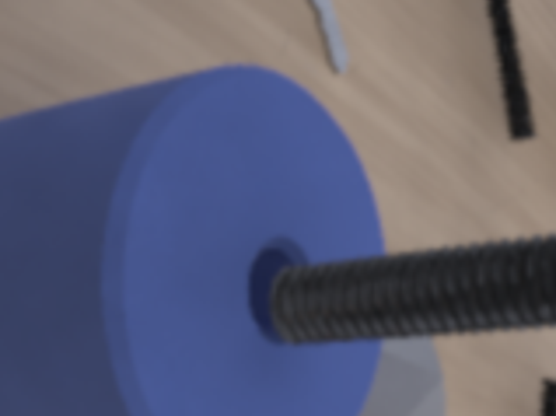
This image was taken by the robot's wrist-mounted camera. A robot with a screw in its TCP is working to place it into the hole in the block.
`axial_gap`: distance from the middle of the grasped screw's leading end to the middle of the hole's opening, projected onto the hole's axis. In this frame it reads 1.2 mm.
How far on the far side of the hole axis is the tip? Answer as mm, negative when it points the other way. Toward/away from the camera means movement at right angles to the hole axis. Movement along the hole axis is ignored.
0.3
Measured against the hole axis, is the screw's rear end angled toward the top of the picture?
yes
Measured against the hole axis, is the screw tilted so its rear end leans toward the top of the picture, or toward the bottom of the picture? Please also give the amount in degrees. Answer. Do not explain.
5° up
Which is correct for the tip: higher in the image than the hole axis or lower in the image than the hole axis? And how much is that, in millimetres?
1.8 mm lower
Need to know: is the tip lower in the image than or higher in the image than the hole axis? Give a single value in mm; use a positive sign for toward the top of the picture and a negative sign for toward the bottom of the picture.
-1.8
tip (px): [291, 305]
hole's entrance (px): [282, 290]
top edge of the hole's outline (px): [282, 246]
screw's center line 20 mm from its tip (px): [435, 292]
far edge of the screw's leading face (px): [314, 305]
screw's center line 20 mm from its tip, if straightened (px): [436, 306]
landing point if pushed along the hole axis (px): [283, 305]
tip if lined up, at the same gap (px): [290, 290]
